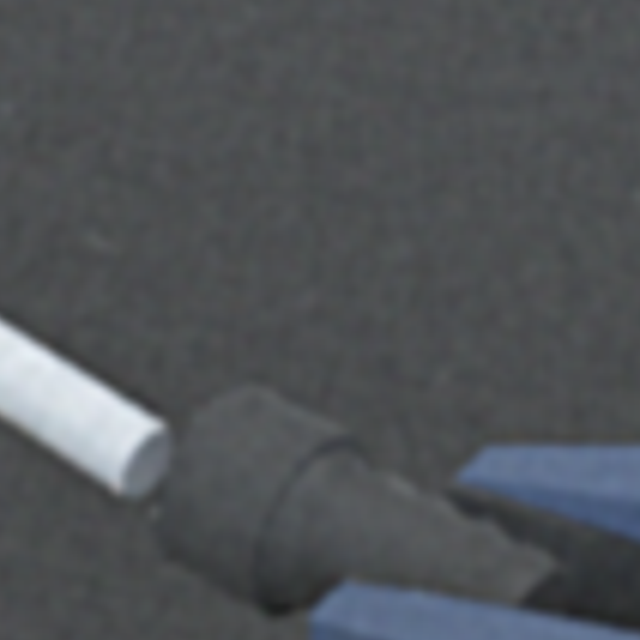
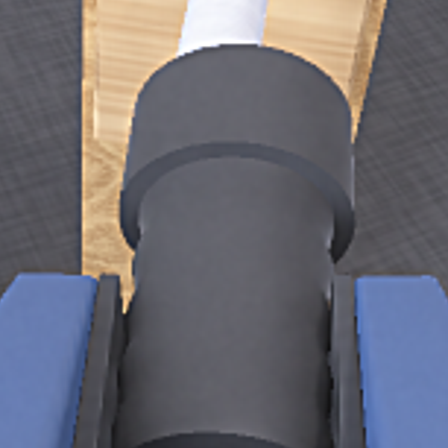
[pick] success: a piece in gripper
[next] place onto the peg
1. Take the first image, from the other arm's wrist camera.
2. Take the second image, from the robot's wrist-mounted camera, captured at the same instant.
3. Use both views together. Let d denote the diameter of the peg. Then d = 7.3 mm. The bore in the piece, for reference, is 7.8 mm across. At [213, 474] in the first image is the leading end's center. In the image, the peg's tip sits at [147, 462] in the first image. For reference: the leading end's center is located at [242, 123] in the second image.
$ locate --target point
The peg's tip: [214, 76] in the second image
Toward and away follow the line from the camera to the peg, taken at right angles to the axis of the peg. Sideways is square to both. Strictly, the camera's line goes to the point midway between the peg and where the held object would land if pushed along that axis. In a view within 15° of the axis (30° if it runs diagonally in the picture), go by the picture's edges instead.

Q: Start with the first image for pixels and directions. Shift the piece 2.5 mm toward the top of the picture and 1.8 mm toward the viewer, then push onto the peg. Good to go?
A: No. That move goes the wrong way. Swing the piece's tail end 4 degrees toward the bottom of the picture, pivoting on its leading end. Shift the piece 2.5 mm toward the bottom of the picture and 1.8 mm toward the viewer. Then slide it straight on.

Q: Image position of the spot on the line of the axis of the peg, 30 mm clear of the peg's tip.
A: [401, 627]

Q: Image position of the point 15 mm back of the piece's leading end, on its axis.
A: [346, 545]

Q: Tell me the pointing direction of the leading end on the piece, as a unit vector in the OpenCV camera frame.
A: [-0.73, -0.33, 0.59]

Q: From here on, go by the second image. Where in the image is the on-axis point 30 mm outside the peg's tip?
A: [162, 367]

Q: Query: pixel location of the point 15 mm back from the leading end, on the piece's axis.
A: [233, 263]

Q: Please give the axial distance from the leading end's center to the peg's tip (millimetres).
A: 5.6

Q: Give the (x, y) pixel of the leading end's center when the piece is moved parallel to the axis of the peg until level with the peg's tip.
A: [249, 76]

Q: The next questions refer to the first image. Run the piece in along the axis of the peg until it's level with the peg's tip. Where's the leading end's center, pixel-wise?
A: [169, 445]

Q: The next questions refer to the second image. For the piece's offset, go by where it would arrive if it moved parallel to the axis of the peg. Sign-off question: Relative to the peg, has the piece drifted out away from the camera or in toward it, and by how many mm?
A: In toward the camera, 0.7 mm

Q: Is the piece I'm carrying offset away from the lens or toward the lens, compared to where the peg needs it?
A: It's offset toward the lens.

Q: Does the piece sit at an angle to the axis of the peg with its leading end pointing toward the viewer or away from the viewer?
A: Away
